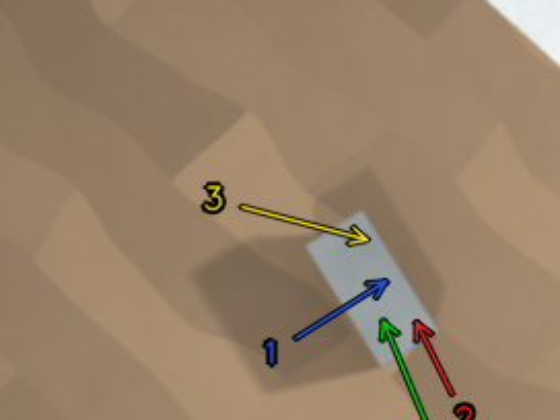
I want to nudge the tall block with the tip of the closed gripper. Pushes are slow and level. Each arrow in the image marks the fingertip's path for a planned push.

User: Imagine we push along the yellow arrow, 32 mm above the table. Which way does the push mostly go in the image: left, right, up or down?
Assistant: right

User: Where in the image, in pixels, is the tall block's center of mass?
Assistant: [373, 293]

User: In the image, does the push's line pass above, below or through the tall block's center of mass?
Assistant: Above it

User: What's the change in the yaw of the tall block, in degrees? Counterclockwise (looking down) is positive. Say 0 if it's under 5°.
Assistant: -23
